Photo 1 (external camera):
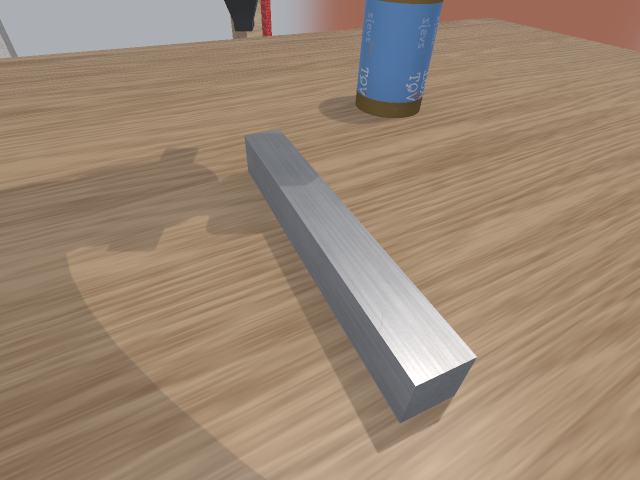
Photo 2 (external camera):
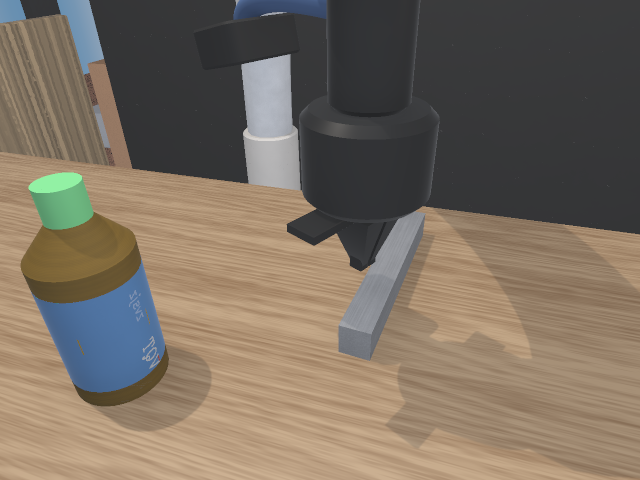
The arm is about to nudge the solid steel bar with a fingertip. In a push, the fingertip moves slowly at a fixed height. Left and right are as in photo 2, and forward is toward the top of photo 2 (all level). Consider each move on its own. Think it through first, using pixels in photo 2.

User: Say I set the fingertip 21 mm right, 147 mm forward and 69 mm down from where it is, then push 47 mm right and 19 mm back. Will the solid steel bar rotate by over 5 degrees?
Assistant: Center of mass: (388, 272)
Path: (370, 234) to (419, 244)
Looking along the push, its line passes 44 mm left of the center of mass.
Pushing on the left turns it clockwise.
Answer: Yes

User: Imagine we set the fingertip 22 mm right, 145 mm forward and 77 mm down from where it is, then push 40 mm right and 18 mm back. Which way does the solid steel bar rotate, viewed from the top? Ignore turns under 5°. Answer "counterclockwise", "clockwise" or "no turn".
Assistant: Center of mass: (388, 272)
Path: (370, 242) to (412, 251)
Looking along the push, its line passes 41 mm left of the center of mass.
Pushing on the left turns it clockwise.
Answer: clockwise

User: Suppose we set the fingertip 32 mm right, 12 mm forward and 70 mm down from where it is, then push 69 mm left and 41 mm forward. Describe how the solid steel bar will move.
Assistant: Center of mass: (388, 272)
Path: (400, 328) to (311, 295)
Looking along the push, its line passes 72 mm left of the center of mass.
Pushing on the left turns it clockwise.
Answer: It slides, and turns clockwise by about 35° (seen from above).
